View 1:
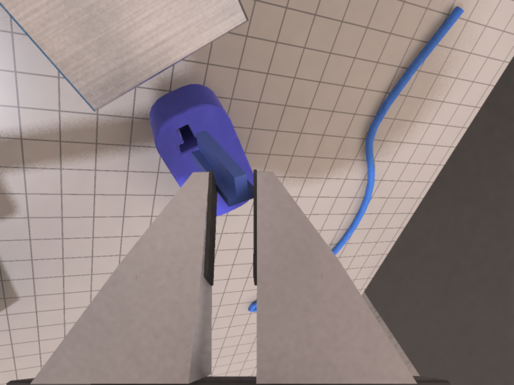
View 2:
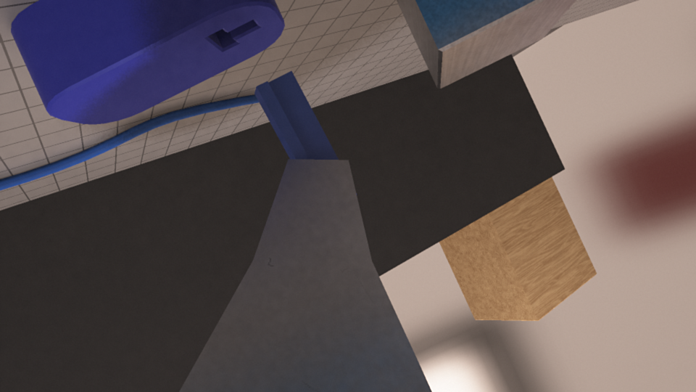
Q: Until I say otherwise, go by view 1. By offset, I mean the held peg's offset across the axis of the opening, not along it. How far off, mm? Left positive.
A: -4.1 mm

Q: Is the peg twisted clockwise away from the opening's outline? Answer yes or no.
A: Yes

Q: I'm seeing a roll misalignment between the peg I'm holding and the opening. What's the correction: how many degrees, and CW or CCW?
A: 16.3° CCW

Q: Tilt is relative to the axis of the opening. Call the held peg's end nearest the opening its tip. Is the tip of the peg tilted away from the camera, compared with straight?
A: Yes

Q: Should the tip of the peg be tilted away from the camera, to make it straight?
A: No

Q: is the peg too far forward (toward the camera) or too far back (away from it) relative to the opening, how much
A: too far forward, 2.9 mm

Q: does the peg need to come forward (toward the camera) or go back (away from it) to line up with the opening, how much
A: back, 2.9 mm

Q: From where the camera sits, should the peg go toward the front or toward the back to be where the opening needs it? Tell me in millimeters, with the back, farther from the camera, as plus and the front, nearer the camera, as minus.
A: +2.9 mm

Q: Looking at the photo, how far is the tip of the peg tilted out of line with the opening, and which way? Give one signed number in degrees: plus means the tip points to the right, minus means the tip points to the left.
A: -8.9°
